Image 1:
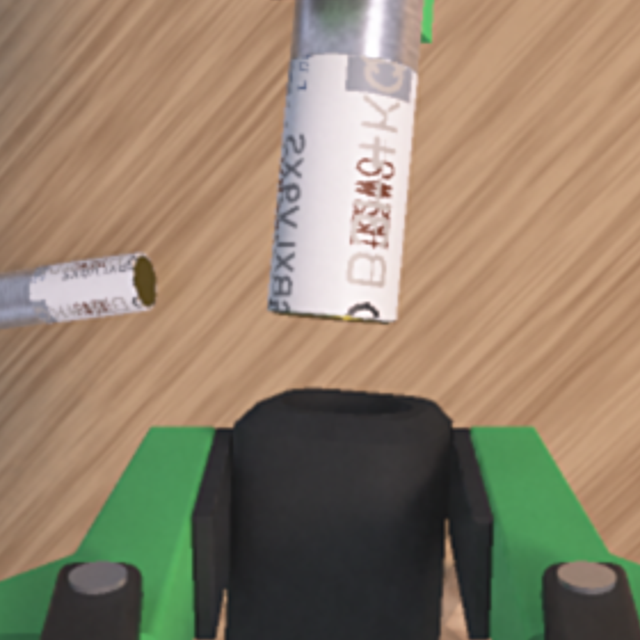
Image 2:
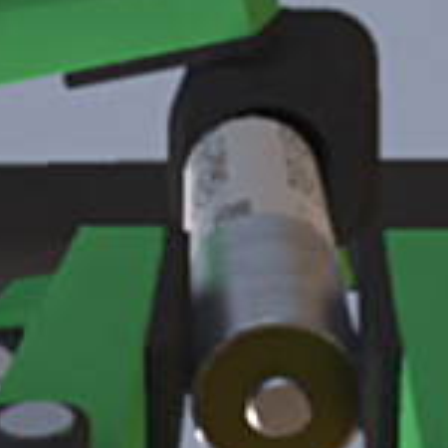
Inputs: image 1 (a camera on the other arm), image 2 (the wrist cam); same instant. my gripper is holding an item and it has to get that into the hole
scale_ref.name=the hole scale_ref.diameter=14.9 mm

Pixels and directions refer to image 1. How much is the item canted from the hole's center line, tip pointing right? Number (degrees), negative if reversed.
-2

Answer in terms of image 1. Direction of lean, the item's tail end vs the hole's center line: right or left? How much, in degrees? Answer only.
Right, 2 degrees

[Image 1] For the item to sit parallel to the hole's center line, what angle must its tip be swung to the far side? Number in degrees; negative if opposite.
6

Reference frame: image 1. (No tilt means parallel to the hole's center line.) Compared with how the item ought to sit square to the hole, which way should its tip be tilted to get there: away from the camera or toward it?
Away from the camera

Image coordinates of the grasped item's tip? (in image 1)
[331, 318]

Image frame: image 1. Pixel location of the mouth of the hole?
[346, 403]

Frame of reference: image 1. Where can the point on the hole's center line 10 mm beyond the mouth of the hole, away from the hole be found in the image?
[351, 314]

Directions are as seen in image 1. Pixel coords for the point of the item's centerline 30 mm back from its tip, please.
[355, 50]

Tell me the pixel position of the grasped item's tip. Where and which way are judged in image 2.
[250, 179]

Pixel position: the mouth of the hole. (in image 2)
[267, 167]

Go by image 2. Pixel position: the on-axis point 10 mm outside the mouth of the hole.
[261, 198]

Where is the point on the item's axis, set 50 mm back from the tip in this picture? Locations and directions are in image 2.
[279, 402]

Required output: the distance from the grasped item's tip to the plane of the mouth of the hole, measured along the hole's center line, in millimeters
9 mm

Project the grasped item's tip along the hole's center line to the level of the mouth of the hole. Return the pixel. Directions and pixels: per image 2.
[256, 151]

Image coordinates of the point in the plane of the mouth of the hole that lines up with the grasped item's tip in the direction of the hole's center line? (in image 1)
[326, 403]
